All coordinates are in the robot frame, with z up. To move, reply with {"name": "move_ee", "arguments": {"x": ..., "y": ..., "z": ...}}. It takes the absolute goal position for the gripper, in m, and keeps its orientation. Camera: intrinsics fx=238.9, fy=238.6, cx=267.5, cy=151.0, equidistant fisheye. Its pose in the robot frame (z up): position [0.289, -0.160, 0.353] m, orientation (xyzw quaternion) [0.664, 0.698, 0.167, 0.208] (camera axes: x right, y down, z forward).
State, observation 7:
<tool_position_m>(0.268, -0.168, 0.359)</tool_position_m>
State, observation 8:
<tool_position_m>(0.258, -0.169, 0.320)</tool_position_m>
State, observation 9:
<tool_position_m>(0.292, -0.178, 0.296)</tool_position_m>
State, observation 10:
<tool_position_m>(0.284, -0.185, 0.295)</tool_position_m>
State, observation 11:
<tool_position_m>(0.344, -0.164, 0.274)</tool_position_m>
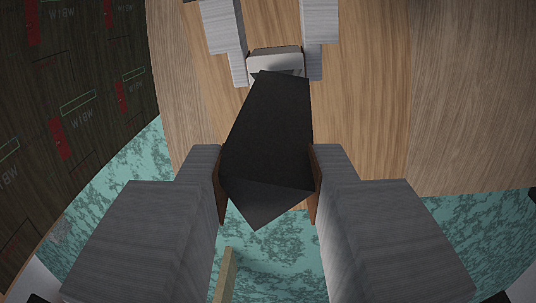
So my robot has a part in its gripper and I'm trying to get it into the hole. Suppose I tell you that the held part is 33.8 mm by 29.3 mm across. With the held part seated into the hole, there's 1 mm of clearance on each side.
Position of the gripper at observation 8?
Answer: (0.258, -0.169, 0.320)
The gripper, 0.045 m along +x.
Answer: {"name": "move_ee", "arguments": {"x": 0.389, "y": -0.164, "z": 0.274}}
